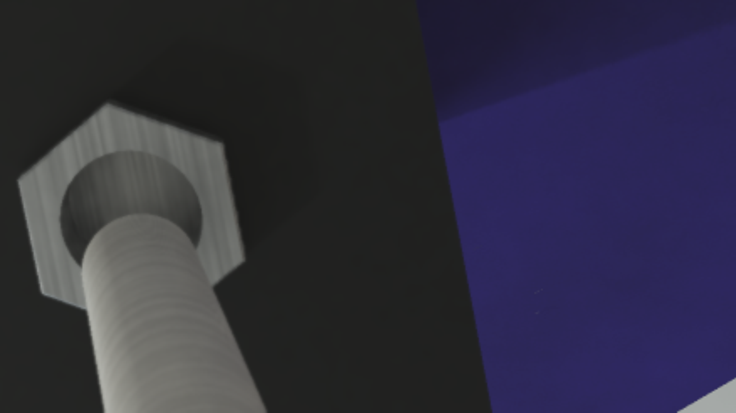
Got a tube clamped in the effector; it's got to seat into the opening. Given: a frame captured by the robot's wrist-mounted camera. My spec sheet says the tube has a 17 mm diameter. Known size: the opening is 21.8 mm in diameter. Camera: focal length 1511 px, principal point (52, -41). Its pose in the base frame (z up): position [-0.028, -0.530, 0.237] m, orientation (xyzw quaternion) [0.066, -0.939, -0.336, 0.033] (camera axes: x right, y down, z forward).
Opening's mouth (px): (130, 220)
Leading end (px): (140, 271)
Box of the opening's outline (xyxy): [60, 150, 202, 289]
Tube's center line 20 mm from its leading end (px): (154, 317)
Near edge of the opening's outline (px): (144, 152)
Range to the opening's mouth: 23.4 cm
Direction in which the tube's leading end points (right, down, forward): [-0.03, -0.10, 0.99]
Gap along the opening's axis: 11.9 mm
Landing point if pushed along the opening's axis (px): (145, 246)
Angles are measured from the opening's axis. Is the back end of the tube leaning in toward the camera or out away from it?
toward
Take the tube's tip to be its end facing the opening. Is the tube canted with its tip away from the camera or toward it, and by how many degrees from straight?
Tip away from the camera, 2°
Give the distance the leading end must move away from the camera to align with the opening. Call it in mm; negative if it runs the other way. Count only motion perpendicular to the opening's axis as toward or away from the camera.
-3.6
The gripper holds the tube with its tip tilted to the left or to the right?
The tip is tilted to the left.
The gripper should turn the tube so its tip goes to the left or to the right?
So the tip goes to the right.
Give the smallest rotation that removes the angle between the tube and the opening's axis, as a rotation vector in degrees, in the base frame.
[-1, 7, 5]
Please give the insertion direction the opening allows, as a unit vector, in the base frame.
[-0.21, 0.52, -0.83]
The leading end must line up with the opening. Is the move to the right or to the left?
Left
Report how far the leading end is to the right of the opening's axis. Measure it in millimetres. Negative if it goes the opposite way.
2.9
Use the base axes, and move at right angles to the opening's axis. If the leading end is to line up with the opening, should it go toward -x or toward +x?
+x
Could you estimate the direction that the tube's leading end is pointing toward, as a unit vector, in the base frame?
[-0.06, 0.55, -0.83]
